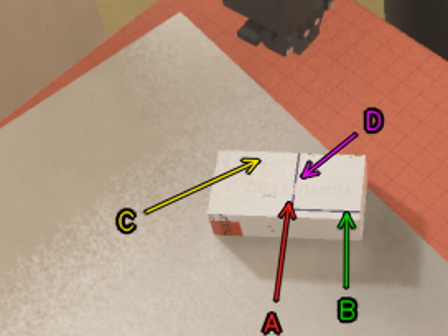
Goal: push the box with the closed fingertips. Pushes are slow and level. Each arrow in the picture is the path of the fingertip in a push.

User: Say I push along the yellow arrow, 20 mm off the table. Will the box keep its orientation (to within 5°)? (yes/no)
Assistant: no

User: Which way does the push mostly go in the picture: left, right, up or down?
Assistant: right

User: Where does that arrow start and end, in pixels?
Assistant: From (146, 212) to (257, 160)
